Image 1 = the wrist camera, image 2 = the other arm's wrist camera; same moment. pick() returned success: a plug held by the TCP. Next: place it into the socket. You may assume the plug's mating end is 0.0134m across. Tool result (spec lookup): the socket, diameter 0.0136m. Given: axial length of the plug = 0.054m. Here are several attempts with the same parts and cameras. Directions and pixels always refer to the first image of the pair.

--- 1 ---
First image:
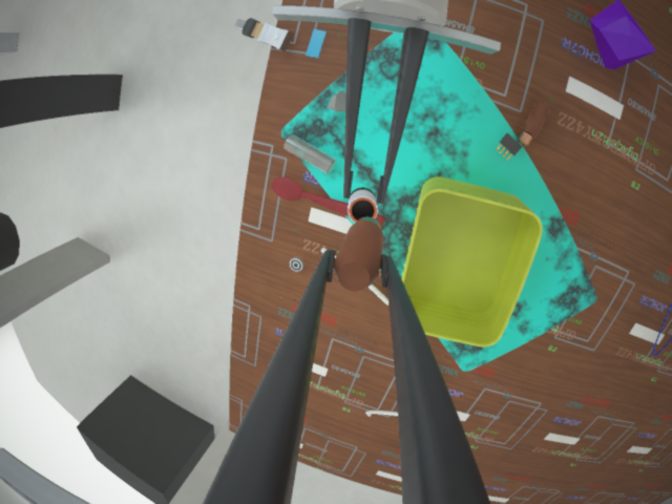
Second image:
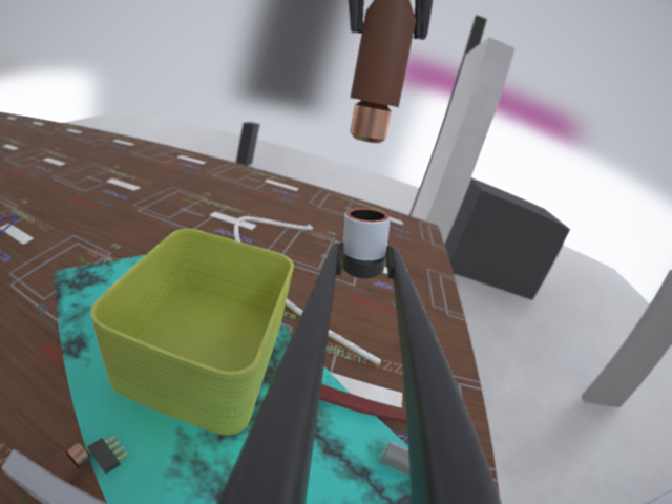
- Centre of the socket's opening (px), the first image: (362, 210)
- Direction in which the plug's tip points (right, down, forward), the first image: [0.18, -0.38, 0.91]

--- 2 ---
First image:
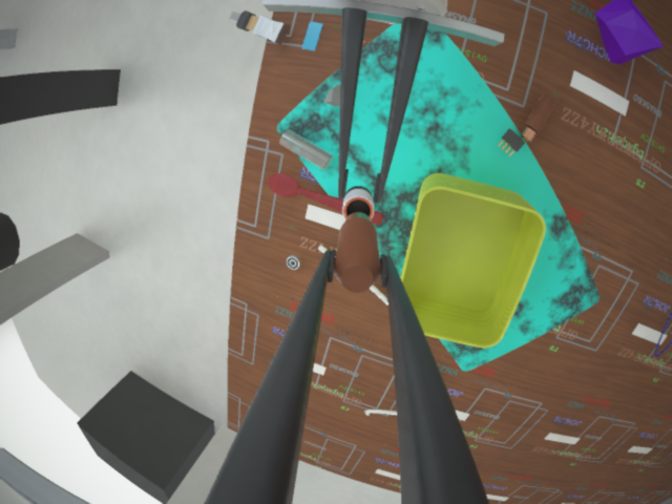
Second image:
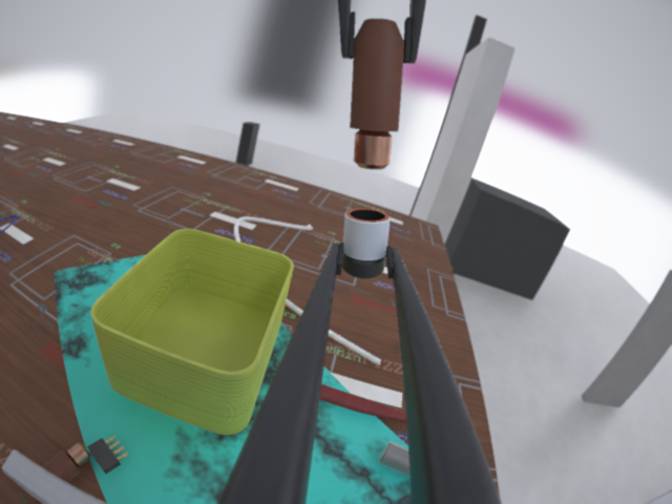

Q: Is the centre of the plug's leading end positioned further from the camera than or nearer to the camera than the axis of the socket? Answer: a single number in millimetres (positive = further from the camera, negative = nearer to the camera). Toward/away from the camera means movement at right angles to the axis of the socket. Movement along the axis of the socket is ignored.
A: 0.0
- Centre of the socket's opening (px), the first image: (358, 211)
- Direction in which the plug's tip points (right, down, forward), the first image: [0.07, -0.44, 0.89]

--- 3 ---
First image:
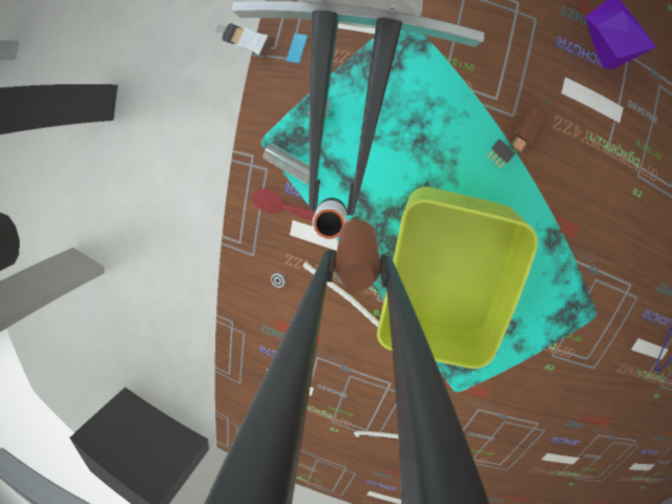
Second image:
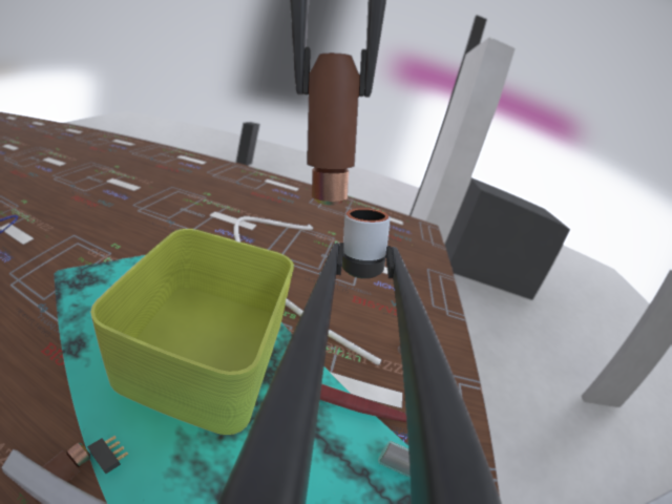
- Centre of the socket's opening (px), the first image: (328, 224)
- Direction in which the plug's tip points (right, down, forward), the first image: [0.06, -0.39, 0.92]
